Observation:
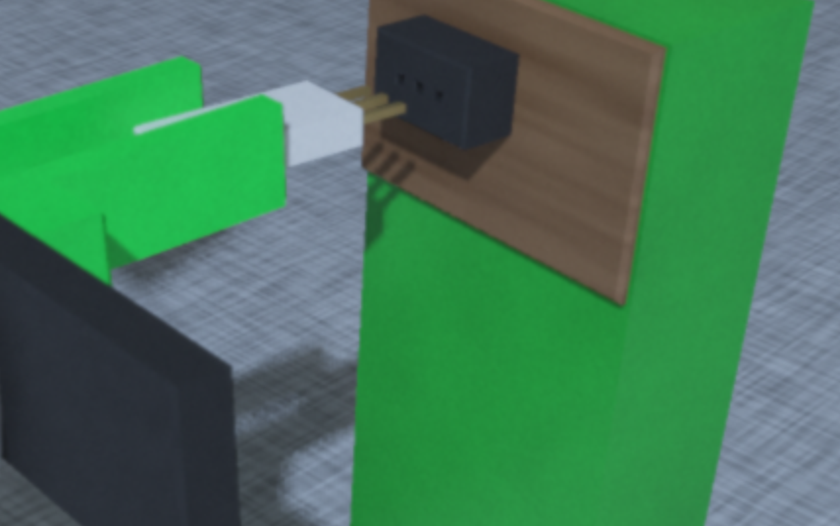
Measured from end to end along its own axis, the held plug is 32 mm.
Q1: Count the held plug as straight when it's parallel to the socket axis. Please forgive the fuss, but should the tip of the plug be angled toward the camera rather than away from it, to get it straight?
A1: No
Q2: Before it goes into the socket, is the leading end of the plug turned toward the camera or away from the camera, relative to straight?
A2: toward
